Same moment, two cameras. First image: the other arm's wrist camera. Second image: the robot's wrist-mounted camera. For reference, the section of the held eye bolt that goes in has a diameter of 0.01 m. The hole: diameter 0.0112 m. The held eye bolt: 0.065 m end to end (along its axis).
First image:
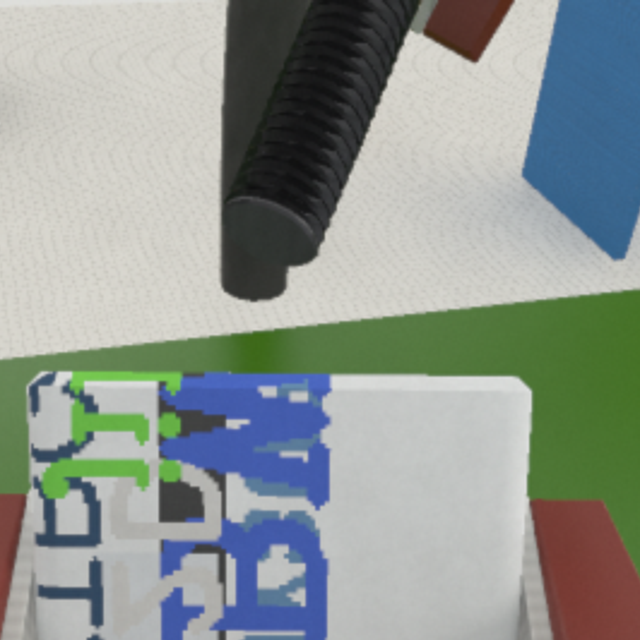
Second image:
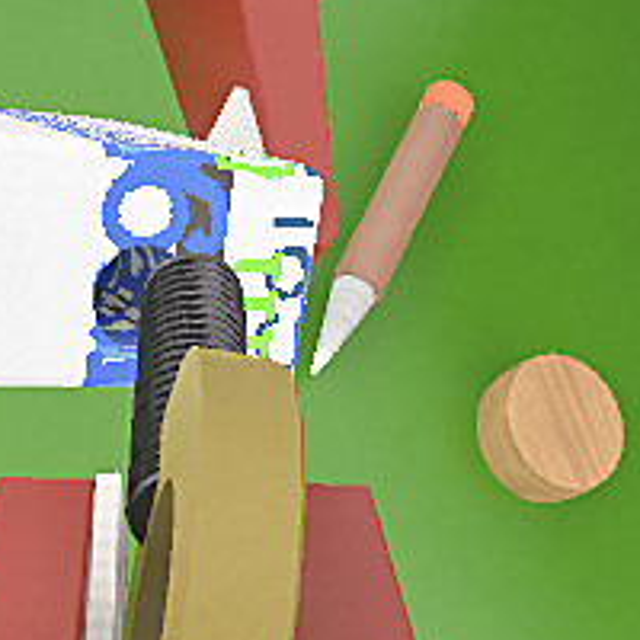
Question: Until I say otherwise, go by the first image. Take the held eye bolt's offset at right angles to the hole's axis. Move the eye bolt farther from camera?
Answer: Yes
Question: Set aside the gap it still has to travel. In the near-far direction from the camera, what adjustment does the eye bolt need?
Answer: Move it farther from the camera.
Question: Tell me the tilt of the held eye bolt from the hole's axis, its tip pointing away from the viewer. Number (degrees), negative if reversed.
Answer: -21.6
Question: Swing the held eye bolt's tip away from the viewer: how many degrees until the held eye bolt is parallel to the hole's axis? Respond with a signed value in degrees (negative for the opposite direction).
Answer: 21.6
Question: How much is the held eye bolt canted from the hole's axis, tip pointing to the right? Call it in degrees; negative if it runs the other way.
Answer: -20.3
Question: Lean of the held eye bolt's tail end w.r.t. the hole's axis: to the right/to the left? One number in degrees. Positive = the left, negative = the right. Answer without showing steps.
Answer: -20.3
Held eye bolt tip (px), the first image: [268, 236]
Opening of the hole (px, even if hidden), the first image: [265, 378]
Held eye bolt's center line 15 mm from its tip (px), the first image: [323, 104]
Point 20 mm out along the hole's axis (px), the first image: [267, 162]
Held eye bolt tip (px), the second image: [193, 296]
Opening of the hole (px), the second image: [143, 298]
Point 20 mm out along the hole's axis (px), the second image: [222, 342]
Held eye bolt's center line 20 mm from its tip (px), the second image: [191, 419]
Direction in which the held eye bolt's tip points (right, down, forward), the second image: [0.01, -0.68, 0.73]
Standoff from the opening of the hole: 12.8 mm
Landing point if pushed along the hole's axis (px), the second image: [144, 272]
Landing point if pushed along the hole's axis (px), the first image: [267, 377]
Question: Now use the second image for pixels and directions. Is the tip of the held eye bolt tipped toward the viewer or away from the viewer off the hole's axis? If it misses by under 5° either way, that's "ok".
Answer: Away
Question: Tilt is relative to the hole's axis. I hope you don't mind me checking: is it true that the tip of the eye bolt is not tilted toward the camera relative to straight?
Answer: Yes
